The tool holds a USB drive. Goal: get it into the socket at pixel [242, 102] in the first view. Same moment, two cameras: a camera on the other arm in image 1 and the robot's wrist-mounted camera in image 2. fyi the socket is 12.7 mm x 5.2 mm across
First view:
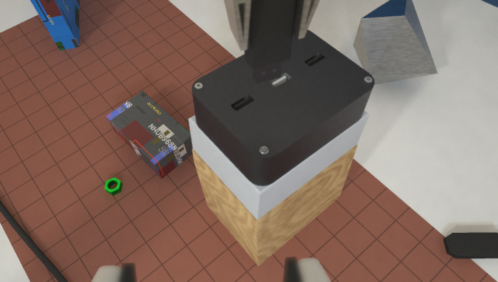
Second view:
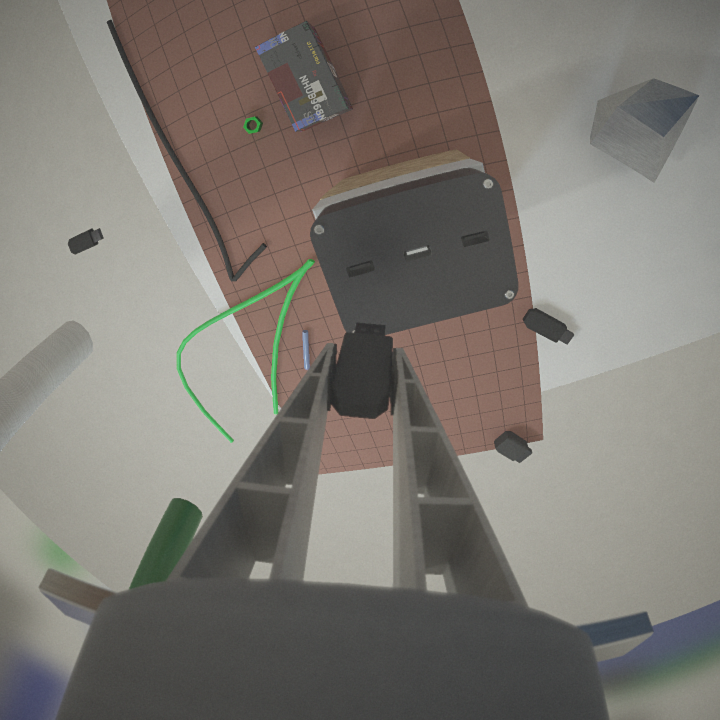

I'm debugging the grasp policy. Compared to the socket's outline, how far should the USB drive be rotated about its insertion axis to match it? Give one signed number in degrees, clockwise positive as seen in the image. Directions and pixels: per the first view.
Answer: -21°

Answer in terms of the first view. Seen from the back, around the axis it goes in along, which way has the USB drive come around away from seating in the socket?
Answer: Clockwise

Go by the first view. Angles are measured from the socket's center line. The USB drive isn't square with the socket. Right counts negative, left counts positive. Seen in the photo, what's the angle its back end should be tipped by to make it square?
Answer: -2°

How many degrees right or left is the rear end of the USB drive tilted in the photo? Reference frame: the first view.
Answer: 2° left.

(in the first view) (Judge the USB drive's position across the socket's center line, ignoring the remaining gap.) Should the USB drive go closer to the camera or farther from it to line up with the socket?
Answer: Farther

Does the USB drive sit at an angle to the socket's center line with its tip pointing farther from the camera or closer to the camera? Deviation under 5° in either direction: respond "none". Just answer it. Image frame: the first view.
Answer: none

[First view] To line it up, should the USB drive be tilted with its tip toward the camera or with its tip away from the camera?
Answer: Tilt it 2° with its tip toward the camera.

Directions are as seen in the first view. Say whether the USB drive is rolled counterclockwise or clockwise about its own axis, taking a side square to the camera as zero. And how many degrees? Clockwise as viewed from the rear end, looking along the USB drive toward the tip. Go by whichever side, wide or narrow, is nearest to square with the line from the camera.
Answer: 22° counterclockwise

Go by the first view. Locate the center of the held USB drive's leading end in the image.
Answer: (266, 77)

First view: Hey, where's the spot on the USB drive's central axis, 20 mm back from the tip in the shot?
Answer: (267, 43)

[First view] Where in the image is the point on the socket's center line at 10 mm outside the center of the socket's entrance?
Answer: (242, 89)

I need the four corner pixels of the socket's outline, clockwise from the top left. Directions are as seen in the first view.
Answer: (230, 105), (248, 94), (255, 99), (236, 111)

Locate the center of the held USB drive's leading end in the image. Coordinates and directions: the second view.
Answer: (370, 328)

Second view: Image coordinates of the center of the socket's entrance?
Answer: (360, 269)

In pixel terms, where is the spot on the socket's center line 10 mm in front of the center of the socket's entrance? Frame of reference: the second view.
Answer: (359, 276)

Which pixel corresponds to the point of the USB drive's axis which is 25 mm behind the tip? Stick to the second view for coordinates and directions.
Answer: (365, 361)

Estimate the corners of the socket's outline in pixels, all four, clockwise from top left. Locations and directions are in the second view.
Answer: (345, 267), (372, 260), (375, 270), (349, 277)

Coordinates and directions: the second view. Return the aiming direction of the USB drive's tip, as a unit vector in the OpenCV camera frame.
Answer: [0.10, -0.54, 0.84]

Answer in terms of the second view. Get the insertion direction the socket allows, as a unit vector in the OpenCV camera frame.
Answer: [0.05, -0.52, 0.85]

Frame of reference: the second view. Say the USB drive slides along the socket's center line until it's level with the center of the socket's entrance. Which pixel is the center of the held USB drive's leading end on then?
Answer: (372, 299)

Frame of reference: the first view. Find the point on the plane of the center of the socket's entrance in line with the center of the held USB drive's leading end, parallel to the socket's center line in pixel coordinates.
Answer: (263, 120)

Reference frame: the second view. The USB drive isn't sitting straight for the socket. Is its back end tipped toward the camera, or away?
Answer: Away

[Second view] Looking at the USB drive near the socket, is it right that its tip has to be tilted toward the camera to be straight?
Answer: No
